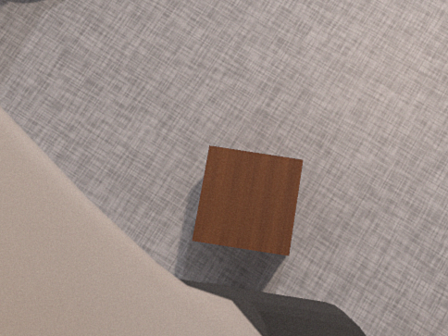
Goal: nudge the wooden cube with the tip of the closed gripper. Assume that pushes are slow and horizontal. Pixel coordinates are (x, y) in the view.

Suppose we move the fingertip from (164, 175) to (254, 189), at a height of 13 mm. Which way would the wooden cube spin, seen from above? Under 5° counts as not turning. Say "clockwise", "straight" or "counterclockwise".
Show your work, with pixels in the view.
In the view, it goes mostly right.
The center of mass is at (250, 203).
The push's line passes above the center of mass.
Pushing right, above the center of mass, turns it clockwise.
Answer: clockwise
